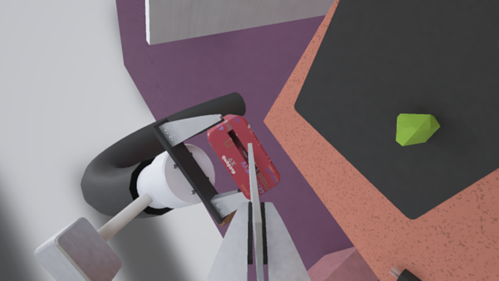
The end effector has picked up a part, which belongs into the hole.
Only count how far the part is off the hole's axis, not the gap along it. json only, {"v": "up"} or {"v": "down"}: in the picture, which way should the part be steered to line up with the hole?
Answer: {"v": "up"}
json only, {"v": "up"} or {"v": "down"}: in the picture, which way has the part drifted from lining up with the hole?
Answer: {"v": "down"}
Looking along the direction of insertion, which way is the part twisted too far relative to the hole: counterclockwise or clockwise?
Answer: clockwise
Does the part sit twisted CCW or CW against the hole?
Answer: It sits twisted 28° CW.
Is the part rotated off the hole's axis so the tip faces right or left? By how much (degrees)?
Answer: 7° right
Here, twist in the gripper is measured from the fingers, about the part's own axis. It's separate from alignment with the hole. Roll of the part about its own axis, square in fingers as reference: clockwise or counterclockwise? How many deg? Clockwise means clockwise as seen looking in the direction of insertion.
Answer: 1° counterclockwise
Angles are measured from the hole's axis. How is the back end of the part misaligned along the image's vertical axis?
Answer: Tilted down
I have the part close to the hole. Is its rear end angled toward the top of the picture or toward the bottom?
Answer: Bottom
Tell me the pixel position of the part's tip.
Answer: x=251, y=168
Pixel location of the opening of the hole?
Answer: x=244, y=152
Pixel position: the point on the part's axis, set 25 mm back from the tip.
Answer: x=252, y=186
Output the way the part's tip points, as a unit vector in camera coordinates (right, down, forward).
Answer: [-0.04, -0.37, 0.93]
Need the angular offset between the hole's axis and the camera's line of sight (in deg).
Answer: 13
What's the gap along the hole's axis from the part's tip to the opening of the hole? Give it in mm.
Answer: Can't tell exactly when looking along the axis: roughly 7 to 29 mm. A look from the side would help.
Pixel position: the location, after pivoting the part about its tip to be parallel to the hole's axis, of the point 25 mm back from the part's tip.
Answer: x=258, y=176
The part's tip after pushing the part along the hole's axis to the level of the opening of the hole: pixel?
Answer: x=246, y=162
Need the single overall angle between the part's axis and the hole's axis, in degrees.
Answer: 17
